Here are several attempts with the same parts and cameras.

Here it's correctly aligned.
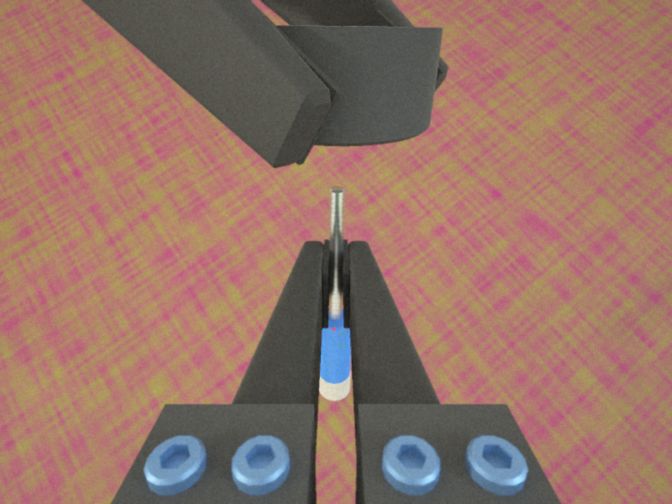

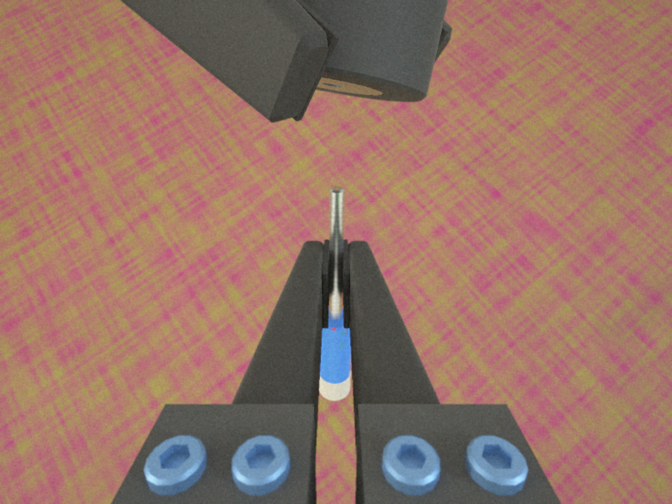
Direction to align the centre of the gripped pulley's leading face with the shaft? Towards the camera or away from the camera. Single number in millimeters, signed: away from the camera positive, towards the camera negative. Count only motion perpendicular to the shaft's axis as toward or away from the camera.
-0.5

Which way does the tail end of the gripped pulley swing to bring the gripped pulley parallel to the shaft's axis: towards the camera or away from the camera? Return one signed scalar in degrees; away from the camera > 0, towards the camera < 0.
-13

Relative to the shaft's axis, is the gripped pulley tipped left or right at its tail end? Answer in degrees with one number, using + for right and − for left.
9

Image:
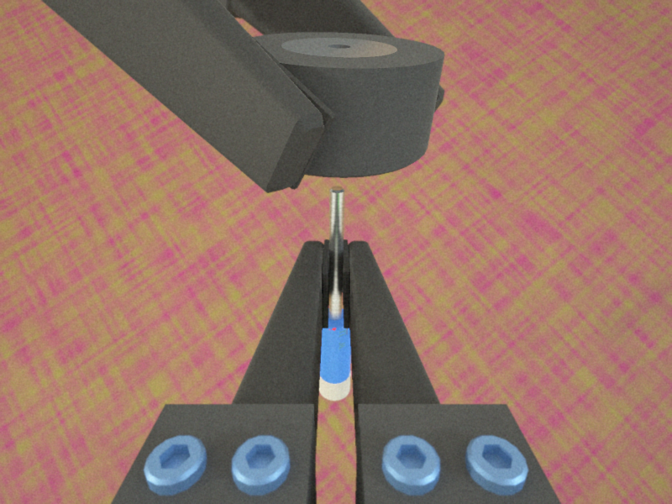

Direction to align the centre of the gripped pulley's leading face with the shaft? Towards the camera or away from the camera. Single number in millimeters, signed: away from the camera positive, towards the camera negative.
2.1

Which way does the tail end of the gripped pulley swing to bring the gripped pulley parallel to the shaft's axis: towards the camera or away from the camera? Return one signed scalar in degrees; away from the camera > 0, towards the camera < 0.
6

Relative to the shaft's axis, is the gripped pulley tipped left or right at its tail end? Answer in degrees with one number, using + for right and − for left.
1
